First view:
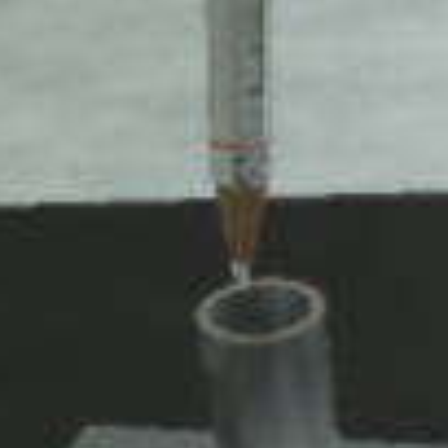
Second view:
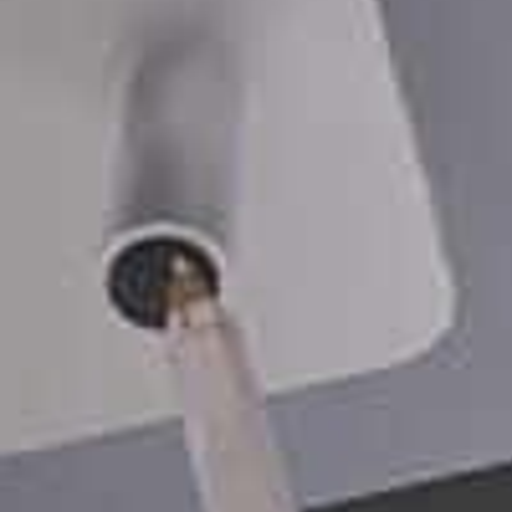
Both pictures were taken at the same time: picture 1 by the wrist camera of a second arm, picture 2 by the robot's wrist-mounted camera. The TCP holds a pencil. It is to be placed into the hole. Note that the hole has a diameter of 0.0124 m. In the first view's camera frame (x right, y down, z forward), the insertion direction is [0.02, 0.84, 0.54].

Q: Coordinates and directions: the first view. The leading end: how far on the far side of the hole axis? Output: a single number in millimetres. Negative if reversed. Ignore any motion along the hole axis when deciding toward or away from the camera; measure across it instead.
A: 3.6

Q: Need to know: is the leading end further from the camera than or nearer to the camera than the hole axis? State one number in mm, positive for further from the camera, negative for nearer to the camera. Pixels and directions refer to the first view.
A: 3.6

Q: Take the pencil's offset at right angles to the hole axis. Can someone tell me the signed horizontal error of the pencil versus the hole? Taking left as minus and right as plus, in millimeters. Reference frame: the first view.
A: -1.9 mm

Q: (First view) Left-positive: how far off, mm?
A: 1.9 mm

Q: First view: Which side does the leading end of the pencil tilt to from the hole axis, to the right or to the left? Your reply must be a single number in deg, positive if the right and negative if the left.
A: -6.6

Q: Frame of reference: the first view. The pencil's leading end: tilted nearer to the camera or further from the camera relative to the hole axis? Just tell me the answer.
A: nearer

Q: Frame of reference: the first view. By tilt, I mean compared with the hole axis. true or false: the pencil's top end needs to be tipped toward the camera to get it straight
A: true
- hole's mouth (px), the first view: [260, 309]
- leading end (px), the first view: [242, 288]
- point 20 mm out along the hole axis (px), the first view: [240, 154]
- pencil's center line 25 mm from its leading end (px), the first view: [239, 81]
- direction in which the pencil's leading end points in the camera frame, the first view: [-0.06, 0.93, 0.38]
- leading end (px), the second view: [179, 261]
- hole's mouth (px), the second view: [163, 284]
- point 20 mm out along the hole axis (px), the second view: [149, 394]
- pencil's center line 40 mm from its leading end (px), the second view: [246, 497]
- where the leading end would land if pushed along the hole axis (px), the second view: [180, 256]
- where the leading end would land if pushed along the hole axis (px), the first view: [243, 297]
